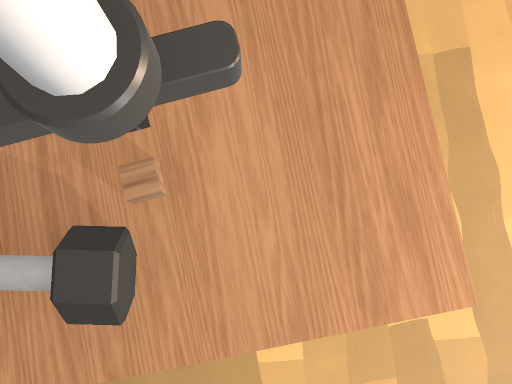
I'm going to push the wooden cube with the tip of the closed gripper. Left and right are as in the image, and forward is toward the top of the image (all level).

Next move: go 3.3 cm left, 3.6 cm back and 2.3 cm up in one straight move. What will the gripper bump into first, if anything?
Nothing
